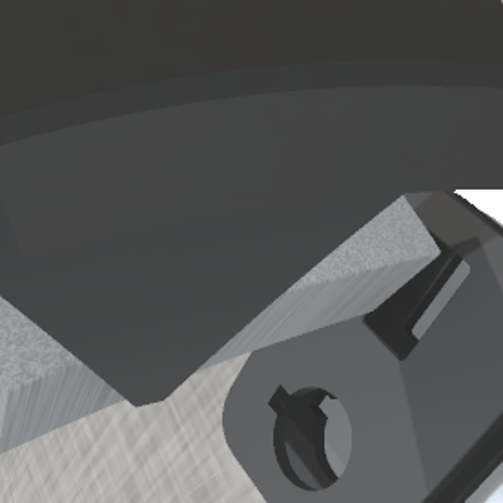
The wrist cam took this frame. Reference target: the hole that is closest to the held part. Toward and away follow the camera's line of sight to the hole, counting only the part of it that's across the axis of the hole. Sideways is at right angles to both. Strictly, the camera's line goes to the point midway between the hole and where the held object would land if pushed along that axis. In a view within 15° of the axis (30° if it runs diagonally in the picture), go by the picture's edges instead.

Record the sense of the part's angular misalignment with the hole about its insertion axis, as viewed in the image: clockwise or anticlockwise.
clockwise
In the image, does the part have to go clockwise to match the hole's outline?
No.
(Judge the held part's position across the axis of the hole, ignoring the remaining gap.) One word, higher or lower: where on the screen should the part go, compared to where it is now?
lower
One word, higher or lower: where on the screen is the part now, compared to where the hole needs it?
higher
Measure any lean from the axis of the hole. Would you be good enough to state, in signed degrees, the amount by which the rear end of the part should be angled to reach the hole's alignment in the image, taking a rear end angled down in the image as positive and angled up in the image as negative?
-23°
